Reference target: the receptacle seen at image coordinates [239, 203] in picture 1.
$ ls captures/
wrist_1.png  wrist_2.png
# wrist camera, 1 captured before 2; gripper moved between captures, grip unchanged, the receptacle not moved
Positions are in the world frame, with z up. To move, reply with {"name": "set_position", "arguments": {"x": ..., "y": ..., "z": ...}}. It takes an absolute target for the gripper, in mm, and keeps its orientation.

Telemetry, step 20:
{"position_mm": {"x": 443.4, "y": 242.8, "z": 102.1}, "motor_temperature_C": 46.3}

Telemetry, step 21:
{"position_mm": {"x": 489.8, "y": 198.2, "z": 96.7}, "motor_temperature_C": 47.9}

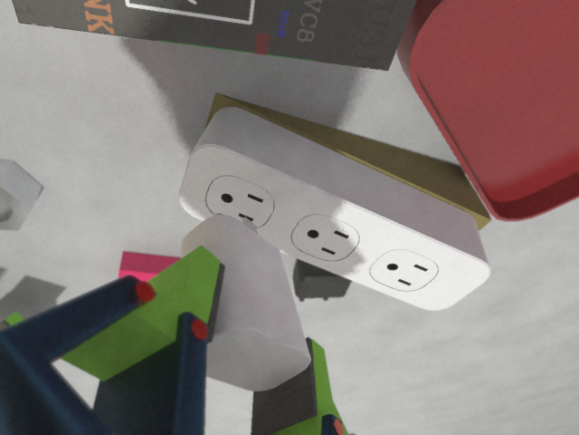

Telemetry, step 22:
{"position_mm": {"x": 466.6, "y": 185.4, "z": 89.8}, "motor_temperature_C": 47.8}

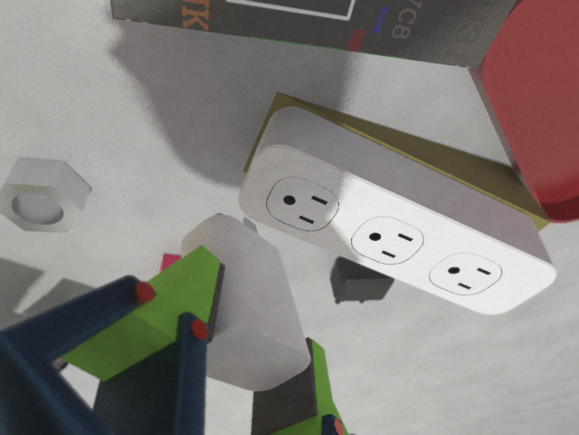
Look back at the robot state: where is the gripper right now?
{"x": 466.6, "y": 185.4, "z": 89.8}
